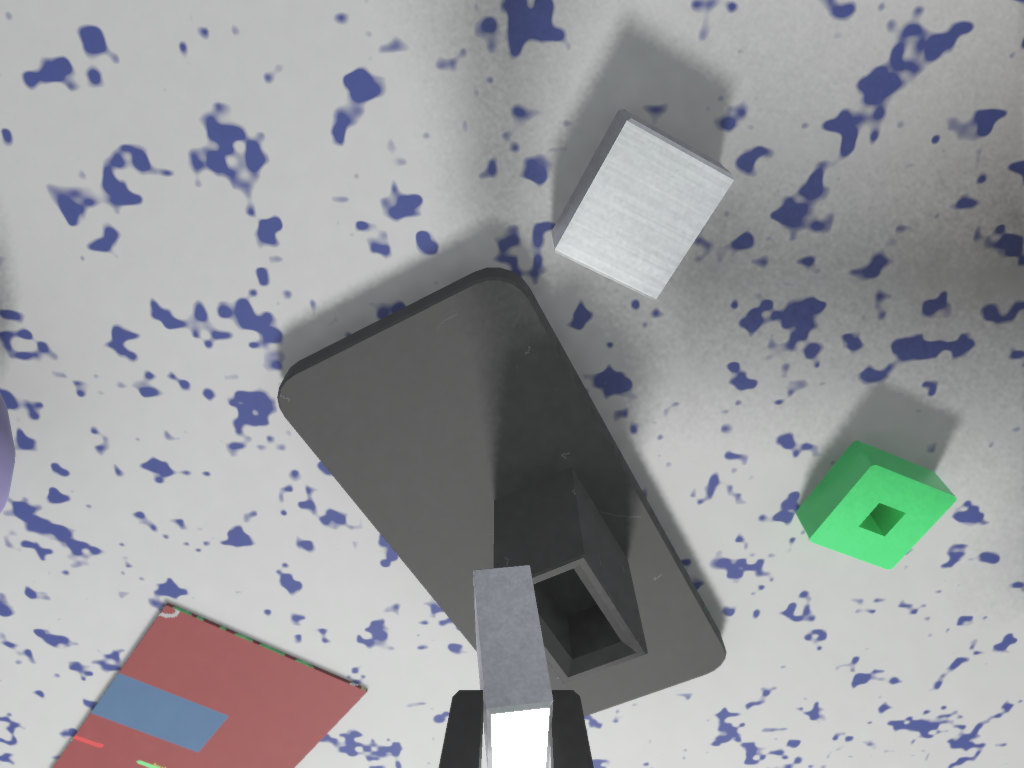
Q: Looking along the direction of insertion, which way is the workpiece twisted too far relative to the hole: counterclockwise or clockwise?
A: clockwise

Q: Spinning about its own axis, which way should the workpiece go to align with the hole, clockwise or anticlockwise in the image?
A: It should go anticlockwise.

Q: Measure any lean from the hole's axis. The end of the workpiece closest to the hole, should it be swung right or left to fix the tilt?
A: It should be swung right.

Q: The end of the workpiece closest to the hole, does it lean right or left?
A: It leans left.

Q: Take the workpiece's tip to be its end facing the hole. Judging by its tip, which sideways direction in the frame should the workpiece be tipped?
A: Right

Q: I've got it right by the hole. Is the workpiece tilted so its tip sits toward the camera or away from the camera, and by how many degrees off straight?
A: Tip toward the camera, 7°

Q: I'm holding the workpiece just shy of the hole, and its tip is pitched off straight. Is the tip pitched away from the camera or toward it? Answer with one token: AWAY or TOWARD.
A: TOWARD

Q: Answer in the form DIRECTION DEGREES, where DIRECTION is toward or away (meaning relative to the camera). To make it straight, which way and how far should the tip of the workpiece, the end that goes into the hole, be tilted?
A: away 7

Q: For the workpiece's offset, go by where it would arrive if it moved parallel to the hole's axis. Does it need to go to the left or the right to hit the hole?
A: right

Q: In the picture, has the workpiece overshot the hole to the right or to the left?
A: It has overshot to the left.

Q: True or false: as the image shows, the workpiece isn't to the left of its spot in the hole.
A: False

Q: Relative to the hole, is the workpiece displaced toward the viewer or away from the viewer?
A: Toward the viewer
